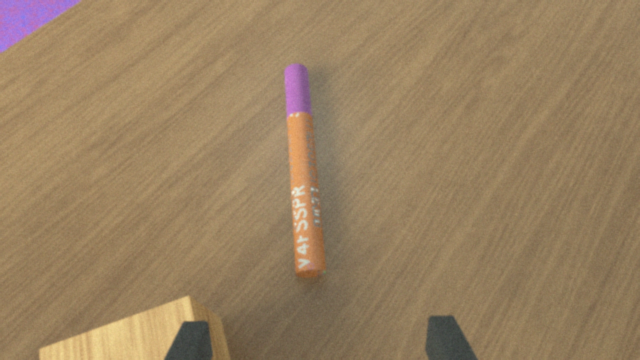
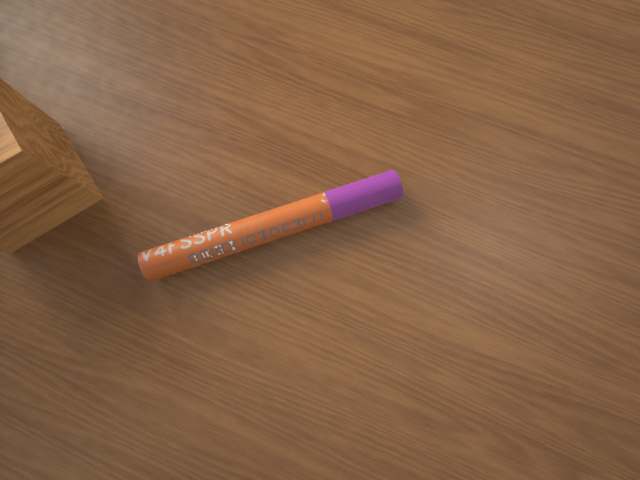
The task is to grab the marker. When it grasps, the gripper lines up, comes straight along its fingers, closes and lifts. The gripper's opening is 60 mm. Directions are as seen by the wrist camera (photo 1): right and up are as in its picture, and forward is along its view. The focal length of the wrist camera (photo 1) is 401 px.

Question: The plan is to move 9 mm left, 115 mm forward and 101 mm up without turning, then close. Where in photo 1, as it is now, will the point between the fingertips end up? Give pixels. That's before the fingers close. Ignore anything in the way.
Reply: [304, 78]

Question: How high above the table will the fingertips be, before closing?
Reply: 44 mm

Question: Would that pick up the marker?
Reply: No

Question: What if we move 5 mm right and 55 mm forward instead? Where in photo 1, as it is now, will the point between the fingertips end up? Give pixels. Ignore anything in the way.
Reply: [330, 284]

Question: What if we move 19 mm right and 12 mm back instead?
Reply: [394, 354]
